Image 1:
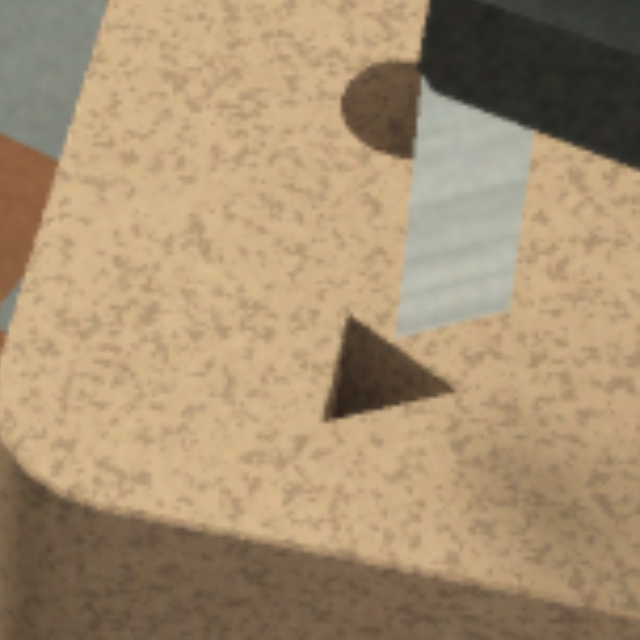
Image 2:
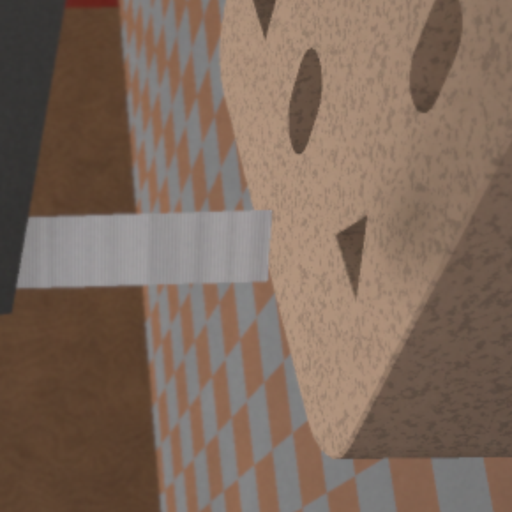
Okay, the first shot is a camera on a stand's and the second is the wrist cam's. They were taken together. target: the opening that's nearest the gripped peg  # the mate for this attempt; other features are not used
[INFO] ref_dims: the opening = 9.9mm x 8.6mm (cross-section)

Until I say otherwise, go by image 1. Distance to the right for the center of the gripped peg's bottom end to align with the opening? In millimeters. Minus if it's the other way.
-3.4
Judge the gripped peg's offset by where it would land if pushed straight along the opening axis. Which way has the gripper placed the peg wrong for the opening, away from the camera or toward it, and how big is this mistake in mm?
Toward the camera, 1.4 mm.
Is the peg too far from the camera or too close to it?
Too close to the camera, by 1.4 mm.
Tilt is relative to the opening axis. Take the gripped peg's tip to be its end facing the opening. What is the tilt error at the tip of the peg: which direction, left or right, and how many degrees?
Right, 3°
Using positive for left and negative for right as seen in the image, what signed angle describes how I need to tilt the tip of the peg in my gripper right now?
3°
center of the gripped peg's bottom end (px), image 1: [440, 300]
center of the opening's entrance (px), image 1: [376, 374]
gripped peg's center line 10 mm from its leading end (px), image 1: [452, 197]
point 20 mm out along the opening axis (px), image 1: [408, 182]
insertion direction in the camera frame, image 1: [-0.02, 0.52, 0.85]
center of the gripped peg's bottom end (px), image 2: [265, 239]
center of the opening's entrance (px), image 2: [352, 250]
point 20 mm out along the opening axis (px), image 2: [171, 253]
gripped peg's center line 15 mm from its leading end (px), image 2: [125, 243]
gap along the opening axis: 10.6 mm
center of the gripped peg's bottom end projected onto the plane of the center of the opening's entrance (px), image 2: [363, 237]
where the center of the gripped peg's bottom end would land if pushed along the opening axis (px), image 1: [422, 398]
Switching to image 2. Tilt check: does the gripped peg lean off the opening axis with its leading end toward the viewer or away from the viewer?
toward
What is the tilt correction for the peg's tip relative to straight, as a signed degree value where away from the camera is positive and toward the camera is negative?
+3°
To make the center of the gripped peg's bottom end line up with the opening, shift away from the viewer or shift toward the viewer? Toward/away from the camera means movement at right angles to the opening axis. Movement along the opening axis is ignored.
away
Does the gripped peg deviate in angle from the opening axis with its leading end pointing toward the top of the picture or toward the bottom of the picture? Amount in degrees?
1 degree up
